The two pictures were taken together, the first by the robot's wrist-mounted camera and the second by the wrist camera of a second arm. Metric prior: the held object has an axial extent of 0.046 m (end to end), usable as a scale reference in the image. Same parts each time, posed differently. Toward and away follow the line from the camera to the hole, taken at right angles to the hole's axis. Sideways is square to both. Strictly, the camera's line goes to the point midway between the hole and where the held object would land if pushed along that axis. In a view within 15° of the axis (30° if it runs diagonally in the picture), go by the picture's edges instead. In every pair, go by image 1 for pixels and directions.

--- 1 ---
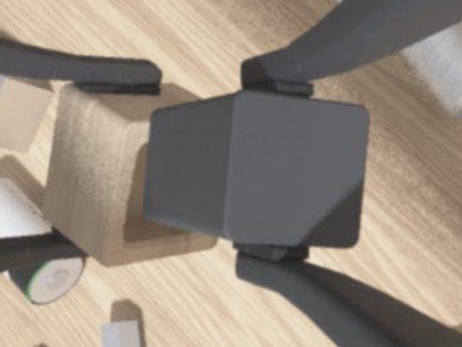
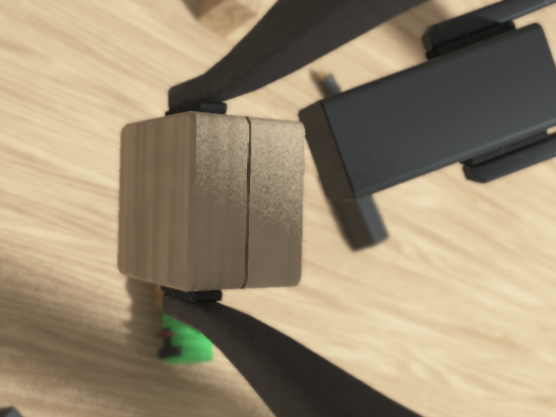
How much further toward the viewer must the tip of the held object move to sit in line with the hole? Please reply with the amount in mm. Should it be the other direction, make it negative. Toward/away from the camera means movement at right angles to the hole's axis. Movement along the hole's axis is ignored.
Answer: -10
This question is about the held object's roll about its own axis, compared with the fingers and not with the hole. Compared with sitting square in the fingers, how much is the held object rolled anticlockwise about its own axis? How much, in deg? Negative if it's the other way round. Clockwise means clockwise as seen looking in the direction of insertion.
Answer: -4
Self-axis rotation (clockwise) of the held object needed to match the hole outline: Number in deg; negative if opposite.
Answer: -4
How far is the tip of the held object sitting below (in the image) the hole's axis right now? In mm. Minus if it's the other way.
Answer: -6

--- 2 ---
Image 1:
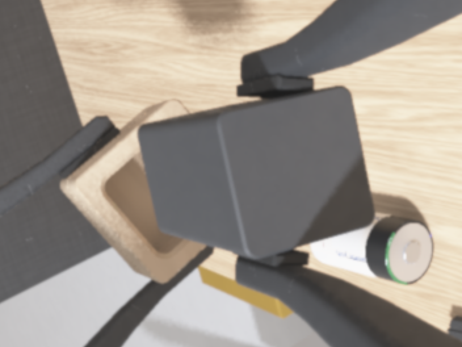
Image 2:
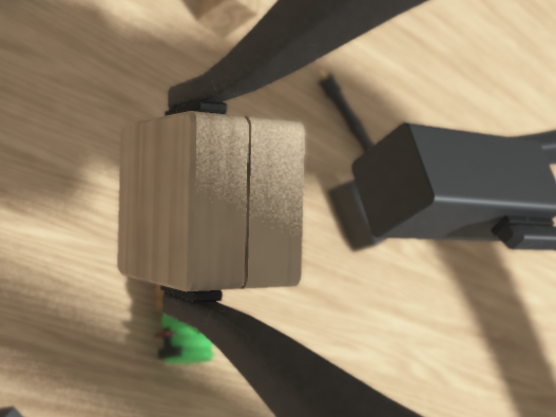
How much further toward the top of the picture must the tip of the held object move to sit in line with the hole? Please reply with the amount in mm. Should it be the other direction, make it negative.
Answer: -4
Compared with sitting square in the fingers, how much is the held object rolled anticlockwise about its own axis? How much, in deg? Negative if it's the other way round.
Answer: 15
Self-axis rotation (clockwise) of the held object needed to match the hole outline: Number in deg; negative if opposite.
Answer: -27
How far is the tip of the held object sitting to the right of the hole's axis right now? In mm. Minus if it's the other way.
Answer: -4

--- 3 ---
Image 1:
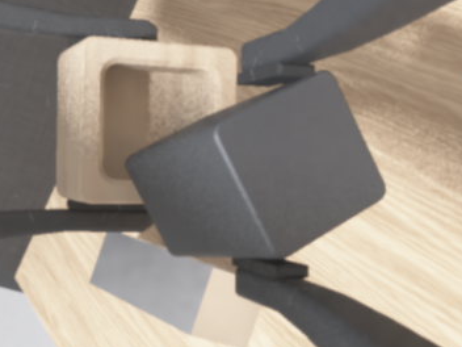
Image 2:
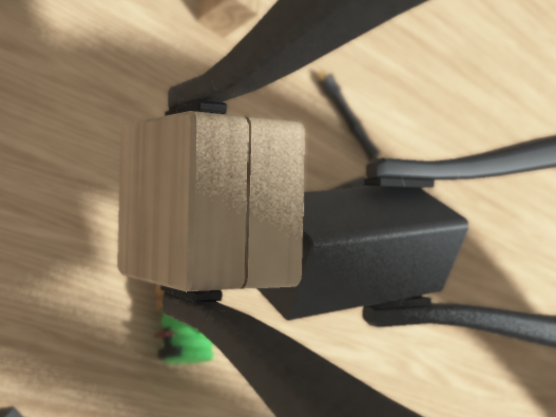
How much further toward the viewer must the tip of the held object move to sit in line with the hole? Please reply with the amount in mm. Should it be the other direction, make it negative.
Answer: 4
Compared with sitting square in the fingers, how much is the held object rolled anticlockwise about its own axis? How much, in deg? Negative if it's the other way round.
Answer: 28
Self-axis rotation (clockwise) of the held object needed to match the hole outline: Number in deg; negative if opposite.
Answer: 28
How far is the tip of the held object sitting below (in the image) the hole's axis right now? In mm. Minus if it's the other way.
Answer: 12

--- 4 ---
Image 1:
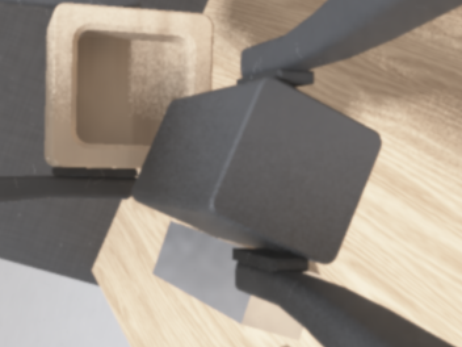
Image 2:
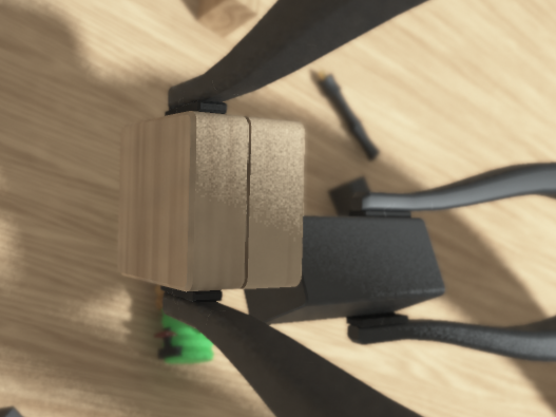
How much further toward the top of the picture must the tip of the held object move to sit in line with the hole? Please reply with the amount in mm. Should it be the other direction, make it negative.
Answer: 16
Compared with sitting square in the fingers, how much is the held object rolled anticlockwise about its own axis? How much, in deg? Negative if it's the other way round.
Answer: -23
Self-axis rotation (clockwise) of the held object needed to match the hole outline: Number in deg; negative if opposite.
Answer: -23
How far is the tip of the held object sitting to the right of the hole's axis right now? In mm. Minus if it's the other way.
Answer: 10
